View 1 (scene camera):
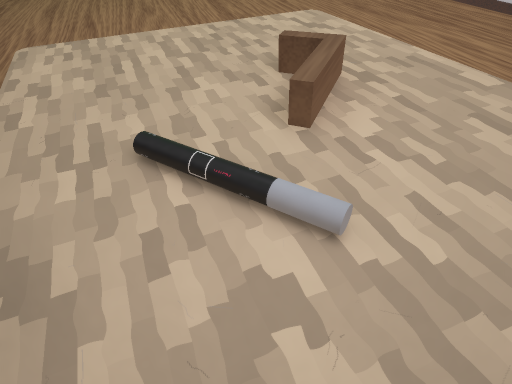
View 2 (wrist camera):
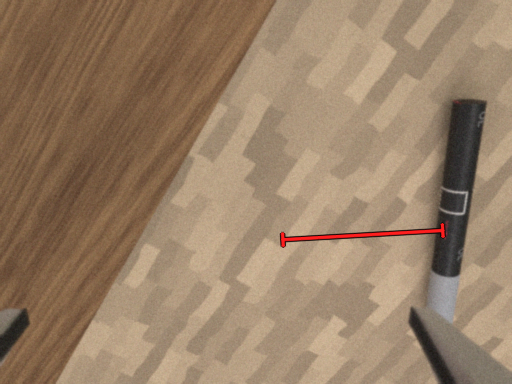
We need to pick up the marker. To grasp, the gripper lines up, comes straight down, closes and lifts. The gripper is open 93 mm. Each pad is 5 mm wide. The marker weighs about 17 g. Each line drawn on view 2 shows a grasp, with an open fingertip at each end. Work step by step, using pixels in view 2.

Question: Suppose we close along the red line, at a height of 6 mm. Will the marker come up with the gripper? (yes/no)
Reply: Open fingertips: (282, 239) and (442, 230)
Way in: a finger hits the marker at (456, 240).
Answer: no
